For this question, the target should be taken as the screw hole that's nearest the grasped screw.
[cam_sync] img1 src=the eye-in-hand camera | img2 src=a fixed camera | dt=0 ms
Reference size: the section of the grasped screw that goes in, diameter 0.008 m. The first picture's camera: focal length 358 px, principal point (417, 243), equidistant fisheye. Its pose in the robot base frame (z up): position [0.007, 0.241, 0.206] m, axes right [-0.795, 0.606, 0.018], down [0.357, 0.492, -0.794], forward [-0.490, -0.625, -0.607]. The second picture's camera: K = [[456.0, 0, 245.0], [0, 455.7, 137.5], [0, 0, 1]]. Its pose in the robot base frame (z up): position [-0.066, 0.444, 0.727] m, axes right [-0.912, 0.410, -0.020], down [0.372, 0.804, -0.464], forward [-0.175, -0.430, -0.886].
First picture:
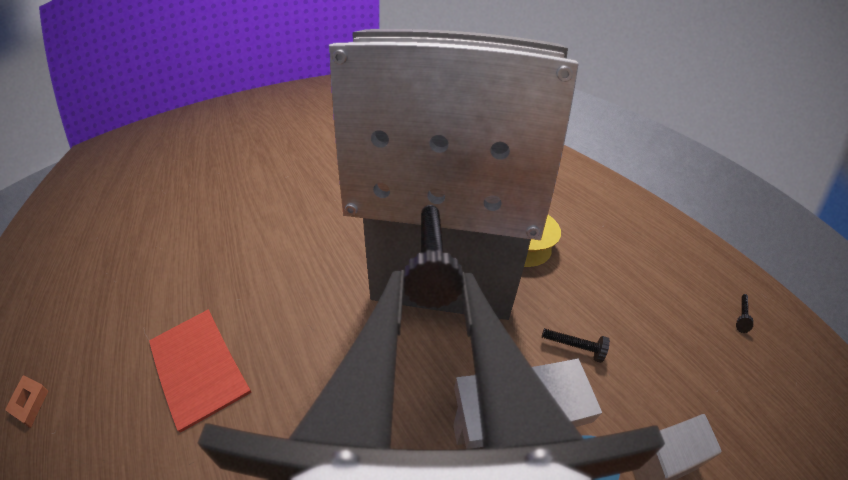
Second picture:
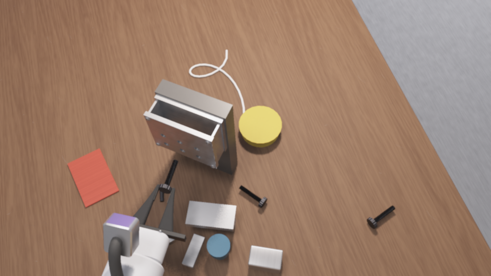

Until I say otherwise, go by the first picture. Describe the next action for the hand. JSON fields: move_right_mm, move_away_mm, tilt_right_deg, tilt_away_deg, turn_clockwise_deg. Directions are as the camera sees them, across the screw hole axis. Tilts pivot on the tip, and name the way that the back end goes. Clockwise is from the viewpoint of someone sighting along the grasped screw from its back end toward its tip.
{"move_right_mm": 0.5, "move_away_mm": 3.2, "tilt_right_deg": -9, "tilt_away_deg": 7, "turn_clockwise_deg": 0}
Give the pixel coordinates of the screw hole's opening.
(436, 196)
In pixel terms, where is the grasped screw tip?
(430, 212)
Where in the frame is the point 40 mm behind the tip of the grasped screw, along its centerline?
(432, 267)
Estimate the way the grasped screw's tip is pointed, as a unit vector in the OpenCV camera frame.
[0.01, -0.53, 0.85]
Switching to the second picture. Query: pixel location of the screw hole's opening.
(182, 150)
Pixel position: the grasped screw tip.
(175, 160)
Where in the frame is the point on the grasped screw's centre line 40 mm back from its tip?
(166, 184)
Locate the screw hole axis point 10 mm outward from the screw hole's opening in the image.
(179, 156)
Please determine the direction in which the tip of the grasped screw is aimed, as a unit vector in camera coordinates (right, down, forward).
[0.24, -0.81, 0.53]
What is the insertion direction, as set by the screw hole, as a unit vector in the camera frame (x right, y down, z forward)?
[0.40, -0.81, 0.42]
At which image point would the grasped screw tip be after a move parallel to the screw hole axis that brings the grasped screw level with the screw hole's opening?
(182, 149)
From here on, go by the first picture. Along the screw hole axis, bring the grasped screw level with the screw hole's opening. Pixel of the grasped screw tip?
(436, 190)
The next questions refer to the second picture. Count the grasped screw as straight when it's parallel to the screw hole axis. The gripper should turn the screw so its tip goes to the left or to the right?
So the tip goes to the right.
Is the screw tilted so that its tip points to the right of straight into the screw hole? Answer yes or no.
no
